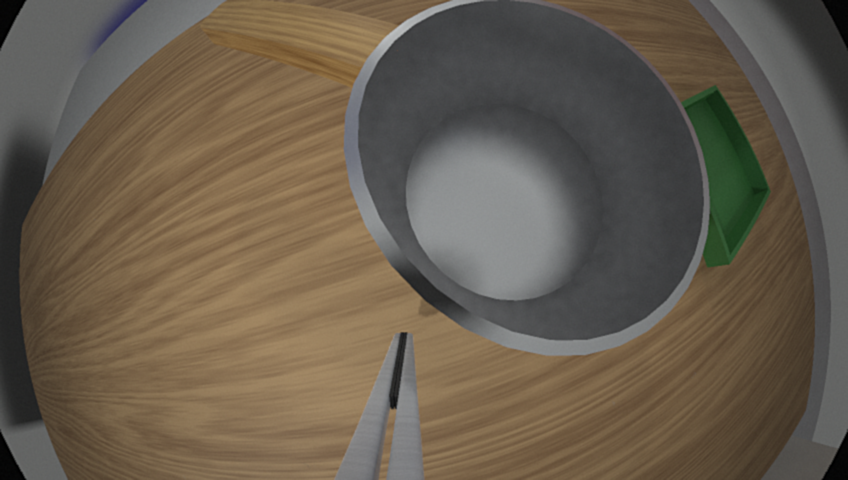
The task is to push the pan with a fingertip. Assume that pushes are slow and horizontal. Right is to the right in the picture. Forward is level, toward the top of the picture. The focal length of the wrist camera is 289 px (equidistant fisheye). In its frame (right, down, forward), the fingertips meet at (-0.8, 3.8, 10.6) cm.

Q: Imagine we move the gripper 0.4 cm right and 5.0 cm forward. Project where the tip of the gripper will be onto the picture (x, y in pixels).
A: (415, 209)

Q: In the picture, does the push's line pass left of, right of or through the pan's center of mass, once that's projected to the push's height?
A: Left of it

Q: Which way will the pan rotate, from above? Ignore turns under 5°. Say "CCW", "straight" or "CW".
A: CW
